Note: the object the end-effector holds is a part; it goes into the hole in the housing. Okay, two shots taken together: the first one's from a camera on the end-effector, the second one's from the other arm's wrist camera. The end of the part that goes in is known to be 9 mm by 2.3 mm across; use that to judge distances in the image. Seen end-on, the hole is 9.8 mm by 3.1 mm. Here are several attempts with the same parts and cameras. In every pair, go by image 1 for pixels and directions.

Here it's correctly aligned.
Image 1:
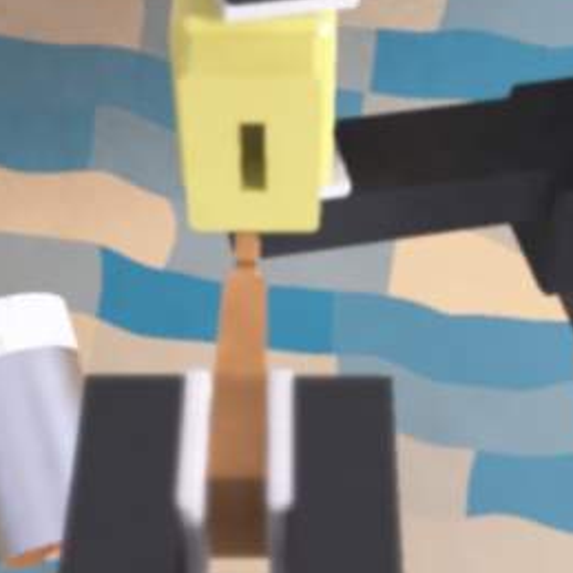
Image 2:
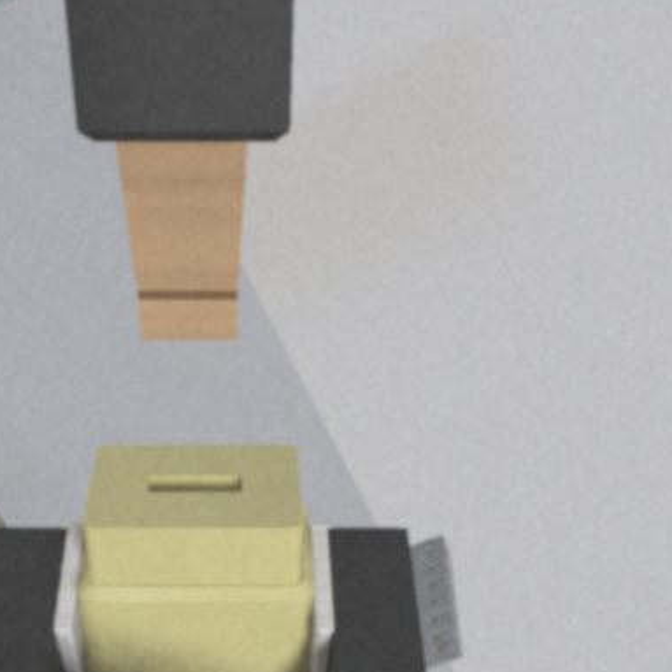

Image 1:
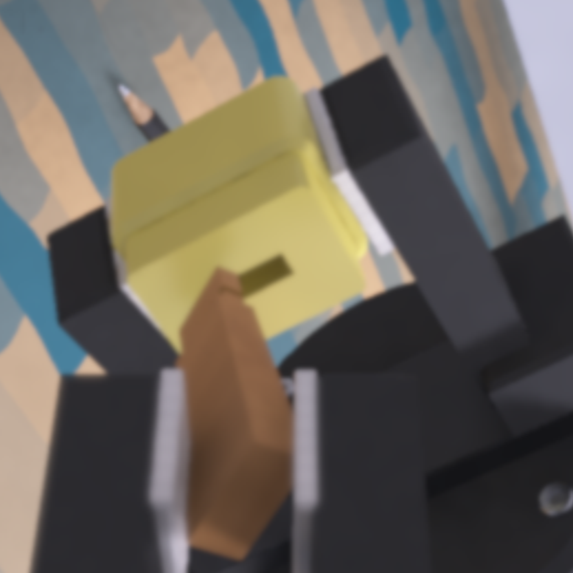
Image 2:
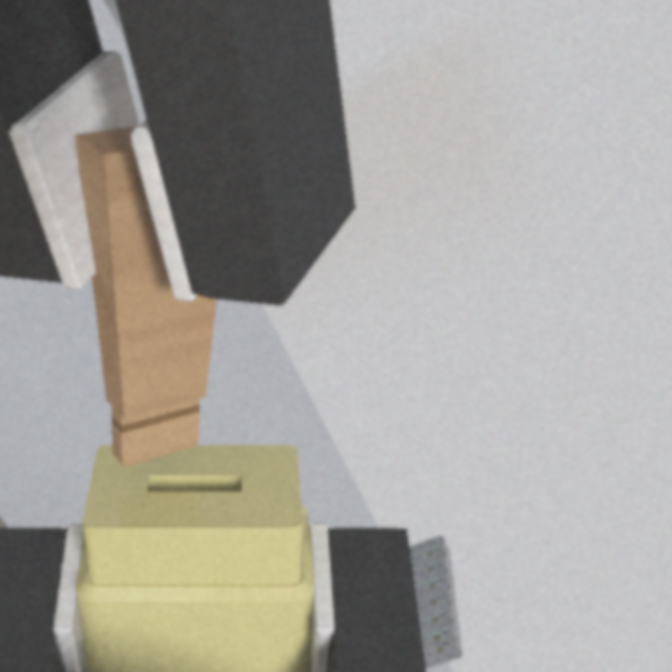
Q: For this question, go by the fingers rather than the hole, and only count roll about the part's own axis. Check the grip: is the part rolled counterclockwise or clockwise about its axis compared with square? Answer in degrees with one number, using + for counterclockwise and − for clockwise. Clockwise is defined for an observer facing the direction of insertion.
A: -30

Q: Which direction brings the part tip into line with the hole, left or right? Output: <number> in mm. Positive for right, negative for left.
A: +5

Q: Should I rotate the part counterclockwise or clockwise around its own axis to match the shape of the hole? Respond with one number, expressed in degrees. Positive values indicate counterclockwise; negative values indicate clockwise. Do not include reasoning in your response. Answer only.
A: -32

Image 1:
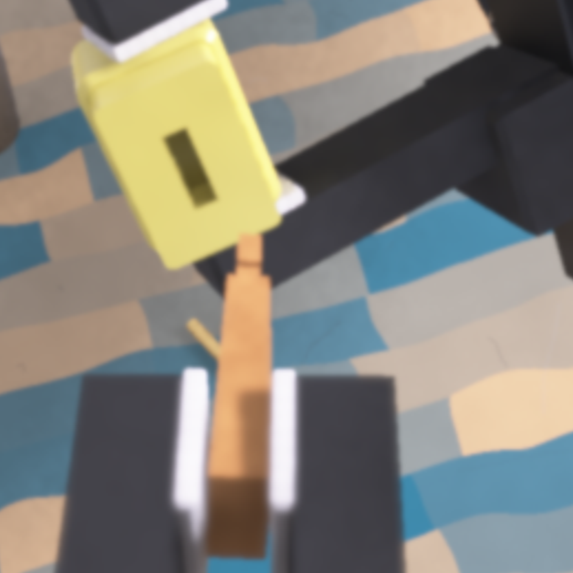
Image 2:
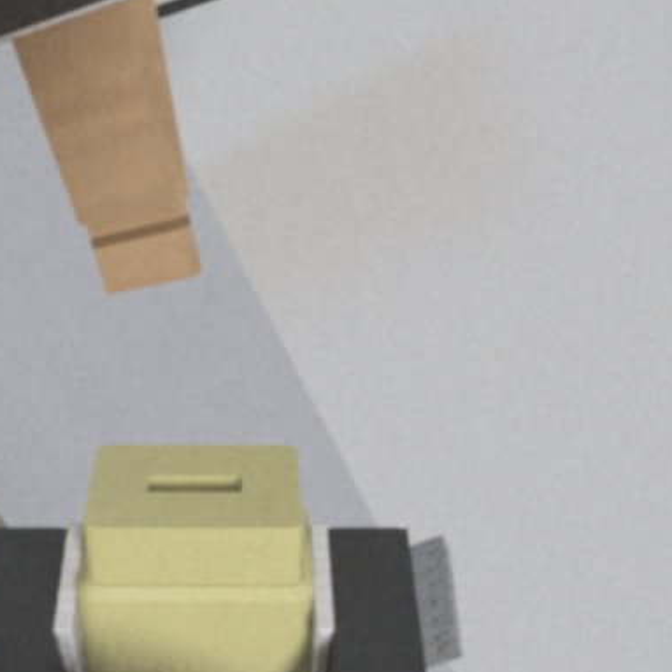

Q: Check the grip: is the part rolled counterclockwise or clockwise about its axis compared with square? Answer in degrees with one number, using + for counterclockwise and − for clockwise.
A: -4

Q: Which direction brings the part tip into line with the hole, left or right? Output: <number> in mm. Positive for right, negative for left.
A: -2

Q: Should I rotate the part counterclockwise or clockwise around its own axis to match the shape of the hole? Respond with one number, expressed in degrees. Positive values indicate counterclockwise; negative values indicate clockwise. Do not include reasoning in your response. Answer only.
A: +23

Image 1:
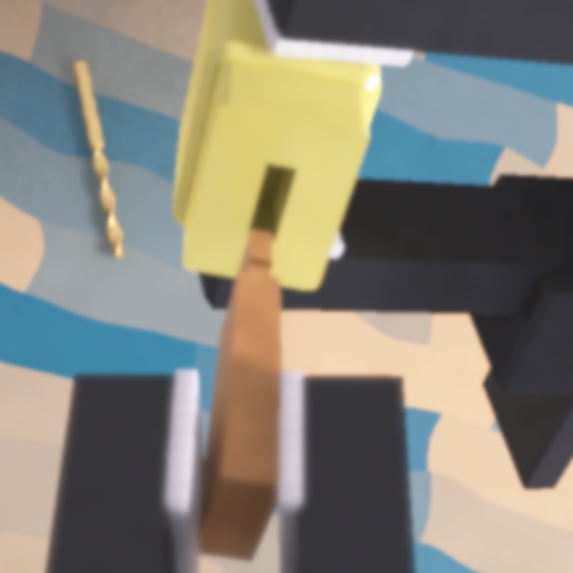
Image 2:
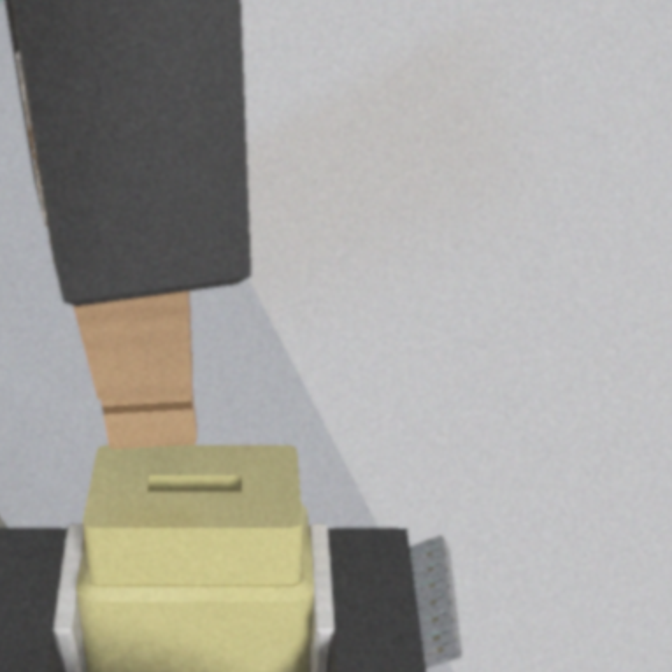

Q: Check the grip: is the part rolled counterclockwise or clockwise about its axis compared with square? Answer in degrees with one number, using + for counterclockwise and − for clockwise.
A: -14

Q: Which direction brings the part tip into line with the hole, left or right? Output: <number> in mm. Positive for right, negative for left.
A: +2

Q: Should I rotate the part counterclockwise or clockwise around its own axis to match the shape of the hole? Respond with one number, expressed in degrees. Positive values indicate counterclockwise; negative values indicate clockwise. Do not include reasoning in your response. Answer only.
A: +1
